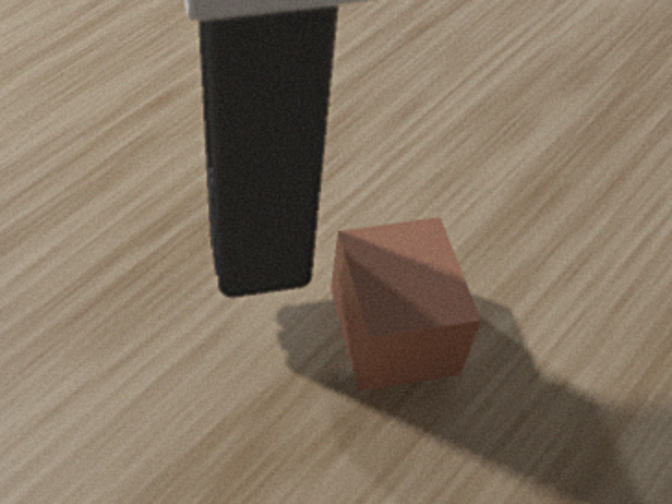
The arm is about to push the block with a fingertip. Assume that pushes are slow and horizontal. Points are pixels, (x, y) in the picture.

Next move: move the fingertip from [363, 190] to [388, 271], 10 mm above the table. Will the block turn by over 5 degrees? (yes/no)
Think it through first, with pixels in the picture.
In the picture, it goes mostly down.
The center of mass is at [399, 303].
The push's line passes through the center of mass.
Pushing down, through the center of mass, slides it with almost no turn.
Answer: no
